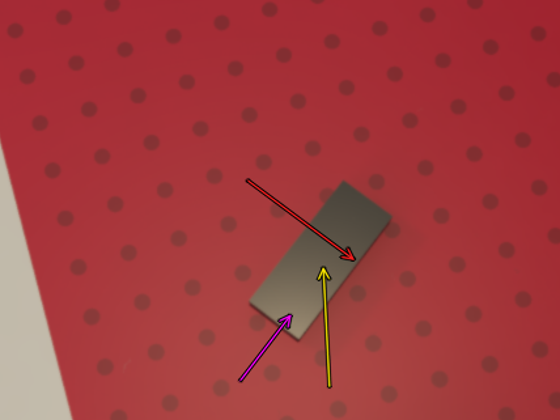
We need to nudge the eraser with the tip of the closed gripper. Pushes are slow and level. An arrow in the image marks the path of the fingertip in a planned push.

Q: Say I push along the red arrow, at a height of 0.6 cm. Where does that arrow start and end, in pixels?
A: From (247, 180) to (353, 259)

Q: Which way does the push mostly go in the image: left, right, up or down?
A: right

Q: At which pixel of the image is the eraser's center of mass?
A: (320, 261)

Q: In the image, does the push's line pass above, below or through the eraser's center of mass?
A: Above it

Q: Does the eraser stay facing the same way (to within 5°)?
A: No.
